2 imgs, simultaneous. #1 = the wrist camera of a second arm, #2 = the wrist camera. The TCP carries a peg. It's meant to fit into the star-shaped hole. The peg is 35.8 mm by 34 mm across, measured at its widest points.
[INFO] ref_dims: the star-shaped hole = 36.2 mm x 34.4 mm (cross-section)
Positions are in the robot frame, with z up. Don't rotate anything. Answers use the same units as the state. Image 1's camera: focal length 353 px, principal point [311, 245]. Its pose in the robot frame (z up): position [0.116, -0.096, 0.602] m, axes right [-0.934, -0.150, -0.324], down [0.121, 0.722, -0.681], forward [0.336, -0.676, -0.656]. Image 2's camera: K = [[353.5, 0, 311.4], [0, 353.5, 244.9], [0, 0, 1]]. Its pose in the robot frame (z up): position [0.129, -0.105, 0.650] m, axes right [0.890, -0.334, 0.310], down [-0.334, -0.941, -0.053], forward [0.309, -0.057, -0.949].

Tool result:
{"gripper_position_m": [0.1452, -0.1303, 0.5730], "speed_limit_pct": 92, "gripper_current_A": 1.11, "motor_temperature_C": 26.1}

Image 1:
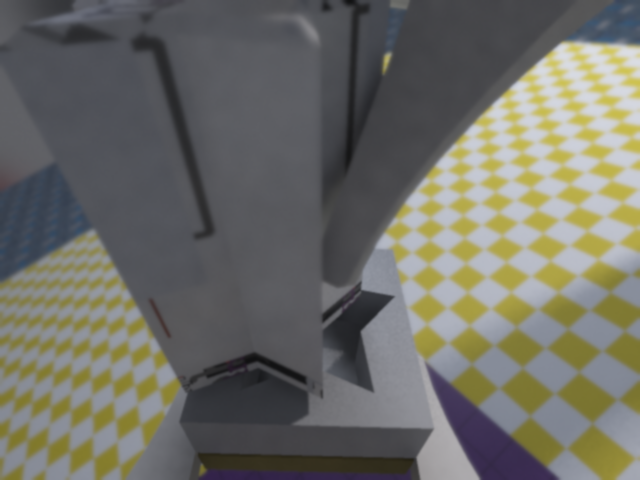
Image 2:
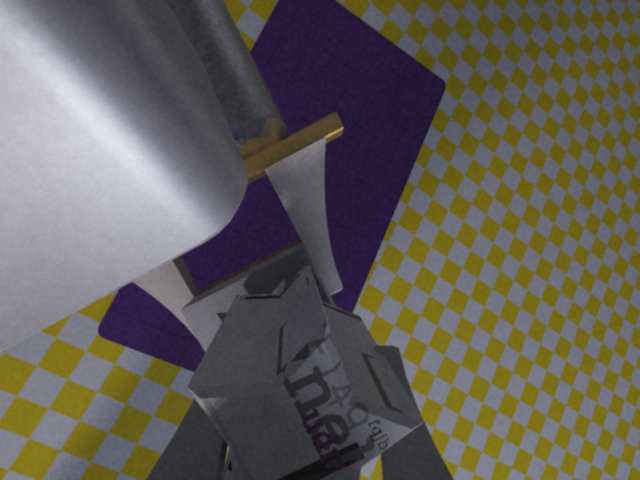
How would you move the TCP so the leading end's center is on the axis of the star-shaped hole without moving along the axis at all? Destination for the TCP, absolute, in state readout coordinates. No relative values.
[0.1381, -0.1334, 0.5702]

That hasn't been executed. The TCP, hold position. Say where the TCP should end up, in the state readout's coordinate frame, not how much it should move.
[0.1452, -0.1303, 0.5730]
